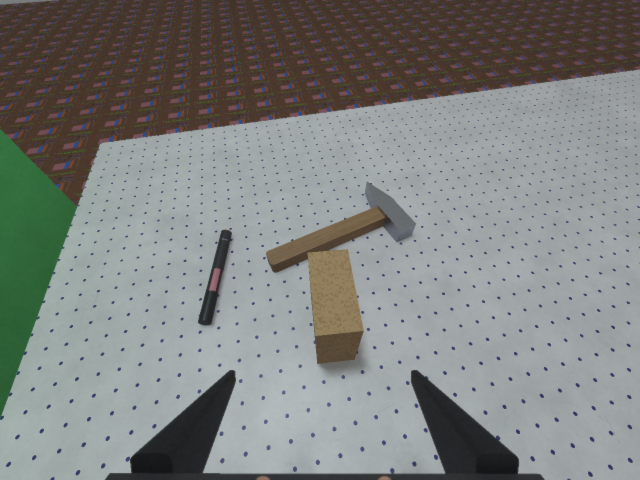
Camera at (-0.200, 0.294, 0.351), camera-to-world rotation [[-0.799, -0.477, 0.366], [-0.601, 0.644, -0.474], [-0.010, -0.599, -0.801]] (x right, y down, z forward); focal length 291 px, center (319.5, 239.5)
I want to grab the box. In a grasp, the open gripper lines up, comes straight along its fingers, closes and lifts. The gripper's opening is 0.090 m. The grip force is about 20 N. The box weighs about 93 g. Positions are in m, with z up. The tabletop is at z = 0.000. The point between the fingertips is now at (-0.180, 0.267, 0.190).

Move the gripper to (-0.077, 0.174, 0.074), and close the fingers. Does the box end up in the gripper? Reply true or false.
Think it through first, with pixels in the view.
Open fingertips: (258, 267) and (338, 267)
Their height above the table: 0.074 m
Way in: a finger hits the box at (343, 279).
Answer: false

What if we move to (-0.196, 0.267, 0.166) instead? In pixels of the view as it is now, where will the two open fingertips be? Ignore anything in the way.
(265, 403) and (426, 403)

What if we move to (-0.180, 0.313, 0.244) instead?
(74, 470) and (384, 471)

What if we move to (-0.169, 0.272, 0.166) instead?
(227, 380) and (380, 380)

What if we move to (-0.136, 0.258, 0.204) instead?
(187, 303) and (351, 302)
